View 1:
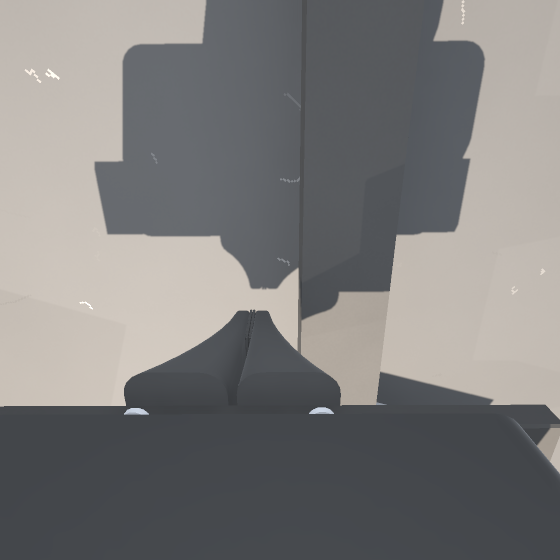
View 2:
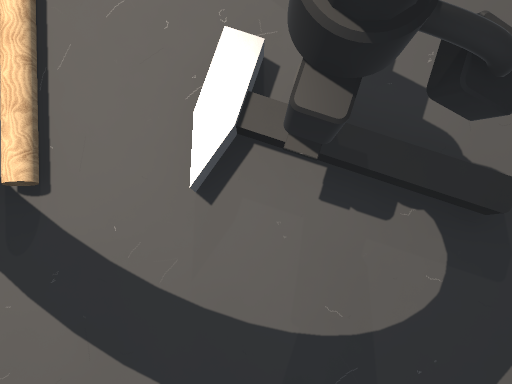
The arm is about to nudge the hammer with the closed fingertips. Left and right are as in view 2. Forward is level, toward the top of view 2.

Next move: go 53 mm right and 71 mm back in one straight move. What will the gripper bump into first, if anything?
The hammer
